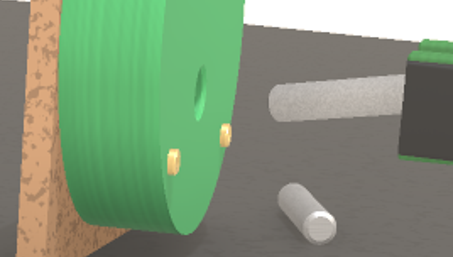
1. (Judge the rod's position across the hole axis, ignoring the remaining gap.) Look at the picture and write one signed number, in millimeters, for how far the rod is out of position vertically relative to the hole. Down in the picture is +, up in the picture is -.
+1.1 mm
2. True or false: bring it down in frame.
False
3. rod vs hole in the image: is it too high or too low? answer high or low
low
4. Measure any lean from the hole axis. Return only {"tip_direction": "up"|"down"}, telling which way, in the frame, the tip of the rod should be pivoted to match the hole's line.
{"tip_direction": "up"}
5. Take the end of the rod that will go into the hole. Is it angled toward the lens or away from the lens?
Away from the lens
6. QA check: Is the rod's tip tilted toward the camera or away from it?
The tip is tilted 29° away from the camera.
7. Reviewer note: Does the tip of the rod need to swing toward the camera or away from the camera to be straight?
The tip needs to swing 29° toward the camera.
